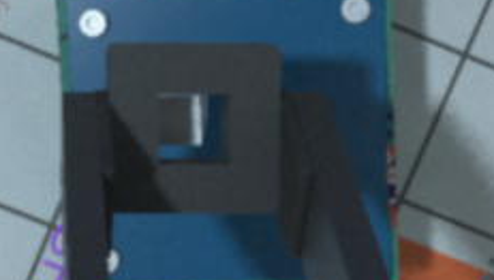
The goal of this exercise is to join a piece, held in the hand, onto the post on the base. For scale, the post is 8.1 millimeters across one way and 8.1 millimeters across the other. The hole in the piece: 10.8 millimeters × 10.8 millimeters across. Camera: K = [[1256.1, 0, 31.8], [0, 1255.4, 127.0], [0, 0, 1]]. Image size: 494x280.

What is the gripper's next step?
Tilt the piece's rear end 9° to the left and 2° toward the bottom of the picture, pivoting on its leading end. Twist it 3° anticlockwise, as seen from its rear end. Shift the piece 0.0022 m to the left. Then push it straight on.
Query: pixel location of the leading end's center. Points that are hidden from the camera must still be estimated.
(187, 124)
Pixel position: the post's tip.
(175, 120)
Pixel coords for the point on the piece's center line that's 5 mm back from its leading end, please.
(191, 127)
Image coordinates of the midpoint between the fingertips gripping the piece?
(188, 131)
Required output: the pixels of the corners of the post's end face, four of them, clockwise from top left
(149, 97), (198, 95), (201, 144), (151, 146)
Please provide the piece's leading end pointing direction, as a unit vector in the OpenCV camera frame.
[0.00, -0.08, 1.00]
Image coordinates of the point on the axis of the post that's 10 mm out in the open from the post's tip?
(172, 128)
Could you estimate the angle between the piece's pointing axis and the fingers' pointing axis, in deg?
30°
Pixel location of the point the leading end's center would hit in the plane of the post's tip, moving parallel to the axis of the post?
(188, 120)
